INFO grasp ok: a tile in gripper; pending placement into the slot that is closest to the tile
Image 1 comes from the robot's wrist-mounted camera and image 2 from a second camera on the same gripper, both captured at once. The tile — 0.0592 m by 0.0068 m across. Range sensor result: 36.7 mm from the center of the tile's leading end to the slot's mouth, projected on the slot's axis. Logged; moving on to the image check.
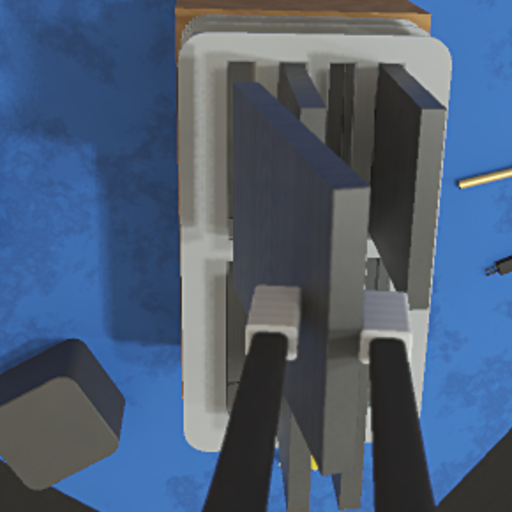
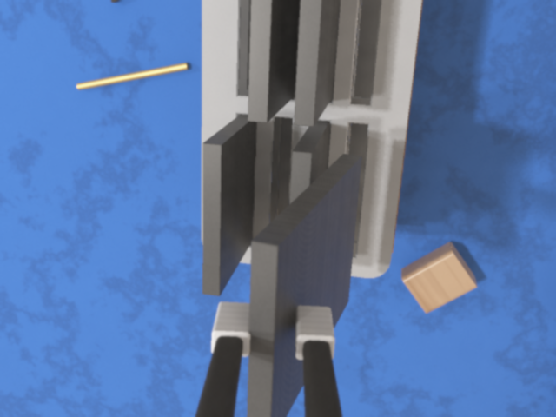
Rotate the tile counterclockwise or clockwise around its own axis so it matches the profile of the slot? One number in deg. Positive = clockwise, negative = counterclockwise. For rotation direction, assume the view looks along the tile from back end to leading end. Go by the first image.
0

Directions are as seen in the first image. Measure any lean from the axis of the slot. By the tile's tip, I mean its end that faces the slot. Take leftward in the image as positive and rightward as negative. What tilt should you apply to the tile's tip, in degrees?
-10°

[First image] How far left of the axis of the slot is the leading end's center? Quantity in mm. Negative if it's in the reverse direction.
0.2

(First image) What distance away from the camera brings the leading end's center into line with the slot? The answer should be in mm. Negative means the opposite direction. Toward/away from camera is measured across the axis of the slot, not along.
3.1

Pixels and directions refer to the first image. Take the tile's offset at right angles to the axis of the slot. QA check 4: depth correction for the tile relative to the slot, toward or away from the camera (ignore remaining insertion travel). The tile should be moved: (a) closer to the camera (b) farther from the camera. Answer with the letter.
b

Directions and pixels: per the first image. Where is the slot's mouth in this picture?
[241, 154]

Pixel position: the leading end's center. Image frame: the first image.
[244, 186]

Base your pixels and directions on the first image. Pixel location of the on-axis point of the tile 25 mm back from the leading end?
[266, 218]

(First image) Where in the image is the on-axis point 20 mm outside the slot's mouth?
[244, 176]

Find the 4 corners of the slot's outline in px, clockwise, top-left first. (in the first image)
[228, 62], [255, 62], [252, 240], [228, 241]

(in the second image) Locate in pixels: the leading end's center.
[346, 230]

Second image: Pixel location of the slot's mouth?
[352, 193]

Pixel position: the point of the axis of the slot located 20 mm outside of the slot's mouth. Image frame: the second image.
[348, 208]

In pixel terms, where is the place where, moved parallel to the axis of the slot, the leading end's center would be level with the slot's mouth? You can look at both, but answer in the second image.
[353, 199]

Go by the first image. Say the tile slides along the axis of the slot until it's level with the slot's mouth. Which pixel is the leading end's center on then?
[239, 146]
